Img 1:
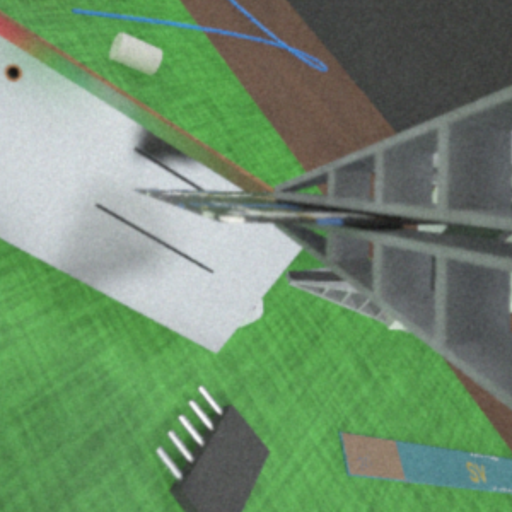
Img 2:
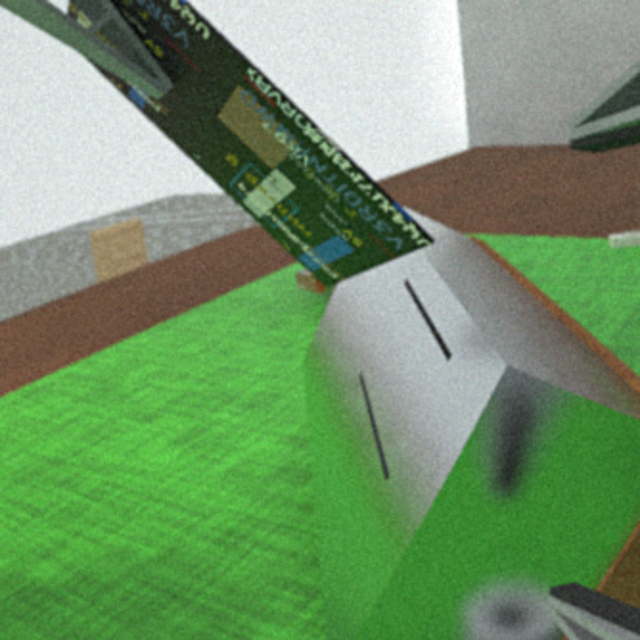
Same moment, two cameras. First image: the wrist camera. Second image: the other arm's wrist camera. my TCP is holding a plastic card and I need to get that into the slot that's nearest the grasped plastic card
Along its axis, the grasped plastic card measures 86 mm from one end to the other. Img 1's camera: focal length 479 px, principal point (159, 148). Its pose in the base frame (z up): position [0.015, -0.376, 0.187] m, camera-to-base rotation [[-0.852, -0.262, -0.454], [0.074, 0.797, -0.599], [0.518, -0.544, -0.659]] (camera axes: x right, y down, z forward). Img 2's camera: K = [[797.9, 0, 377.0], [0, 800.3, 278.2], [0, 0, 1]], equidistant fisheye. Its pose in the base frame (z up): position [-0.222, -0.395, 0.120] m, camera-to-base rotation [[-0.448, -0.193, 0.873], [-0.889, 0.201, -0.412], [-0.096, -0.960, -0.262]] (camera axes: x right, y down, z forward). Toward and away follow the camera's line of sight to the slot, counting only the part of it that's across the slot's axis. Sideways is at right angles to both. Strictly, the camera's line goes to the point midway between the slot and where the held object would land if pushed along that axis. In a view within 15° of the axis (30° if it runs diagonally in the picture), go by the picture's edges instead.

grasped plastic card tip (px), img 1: (211, 191)
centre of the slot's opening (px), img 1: (195, 186)
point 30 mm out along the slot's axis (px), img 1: (209, 220)
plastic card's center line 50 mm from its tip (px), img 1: (276, 204)
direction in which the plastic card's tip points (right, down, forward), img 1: [-0.21, 0.03, 0.98]
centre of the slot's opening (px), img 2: (424, 313)
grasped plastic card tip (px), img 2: (373, 268)
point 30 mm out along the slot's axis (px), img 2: (293, 257)
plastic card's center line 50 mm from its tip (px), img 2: (194, 97)
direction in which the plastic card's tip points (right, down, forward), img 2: [0.71, 0.67, 0.20]
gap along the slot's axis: 14 mm
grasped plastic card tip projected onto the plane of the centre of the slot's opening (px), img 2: (434, 294)
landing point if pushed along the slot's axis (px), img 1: (204, 177)

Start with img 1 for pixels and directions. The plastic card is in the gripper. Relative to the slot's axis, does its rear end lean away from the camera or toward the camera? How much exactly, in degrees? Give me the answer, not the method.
toward, 14 degrees

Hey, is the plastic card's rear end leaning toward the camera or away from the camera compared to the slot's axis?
toward

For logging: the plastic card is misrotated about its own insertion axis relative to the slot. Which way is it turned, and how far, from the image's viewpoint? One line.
counterclockwise 29 degrees

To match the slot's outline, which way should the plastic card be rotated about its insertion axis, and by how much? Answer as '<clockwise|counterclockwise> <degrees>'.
clockwise 29

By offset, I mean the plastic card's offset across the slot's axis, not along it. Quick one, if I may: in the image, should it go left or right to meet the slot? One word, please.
left

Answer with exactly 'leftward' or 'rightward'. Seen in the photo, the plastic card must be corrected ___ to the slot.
leftward

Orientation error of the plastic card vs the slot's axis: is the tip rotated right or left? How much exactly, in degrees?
left, 15 degrees

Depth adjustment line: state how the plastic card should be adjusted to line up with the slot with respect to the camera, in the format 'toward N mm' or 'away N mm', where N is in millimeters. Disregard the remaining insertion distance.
away 2 mm

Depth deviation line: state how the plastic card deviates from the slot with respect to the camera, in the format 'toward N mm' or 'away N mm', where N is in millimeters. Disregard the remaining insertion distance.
toward 2 mm

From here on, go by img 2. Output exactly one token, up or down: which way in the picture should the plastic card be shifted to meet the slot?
down

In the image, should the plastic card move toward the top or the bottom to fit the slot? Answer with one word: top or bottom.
bottom
